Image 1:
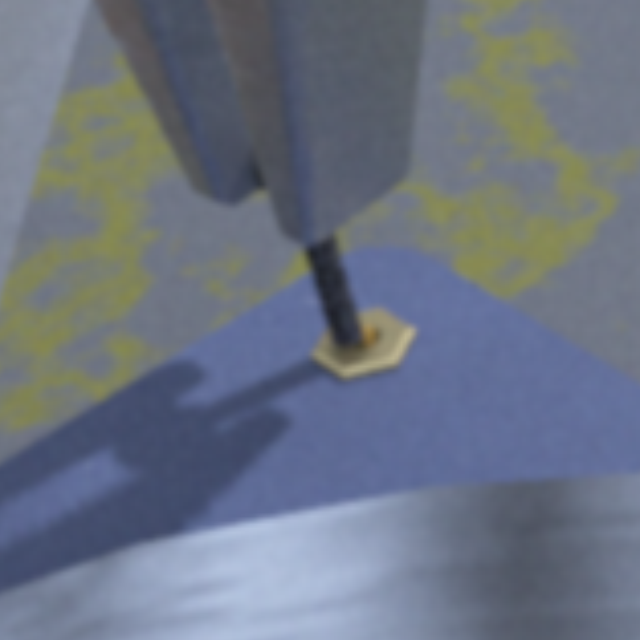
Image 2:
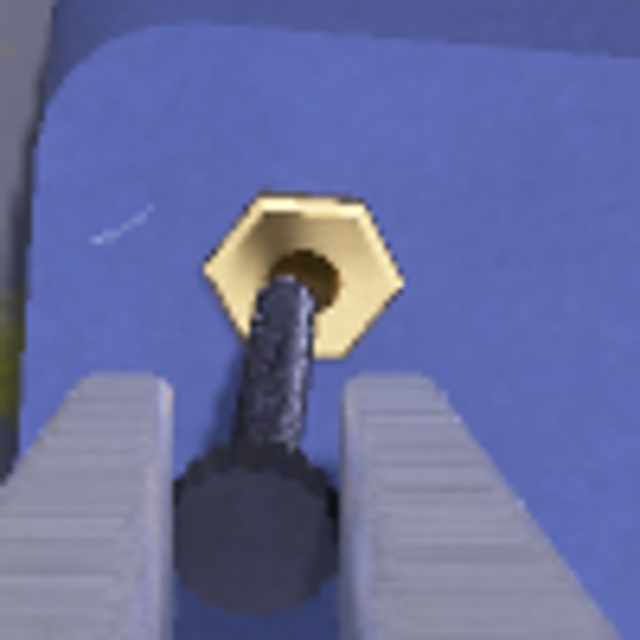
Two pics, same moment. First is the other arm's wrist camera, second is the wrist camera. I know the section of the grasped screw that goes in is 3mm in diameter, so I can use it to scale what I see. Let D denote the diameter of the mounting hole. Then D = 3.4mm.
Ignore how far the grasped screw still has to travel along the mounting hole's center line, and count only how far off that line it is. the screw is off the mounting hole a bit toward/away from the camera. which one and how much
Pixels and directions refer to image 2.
away, 0.9 mm
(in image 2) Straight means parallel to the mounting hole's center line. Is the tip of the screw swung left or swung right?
It's swung right.
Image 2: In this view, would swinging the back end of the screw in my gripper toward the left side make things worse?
Yes
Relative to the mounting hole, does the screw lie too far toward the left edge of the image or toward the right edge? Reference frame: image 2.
It lies too far toward the left edge.
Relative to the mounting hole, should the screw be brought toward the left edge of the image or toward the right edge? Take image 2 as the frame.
It should be brought toward the right edge.
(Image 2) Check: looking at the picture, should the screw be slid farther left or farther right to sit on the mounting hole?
Farther right
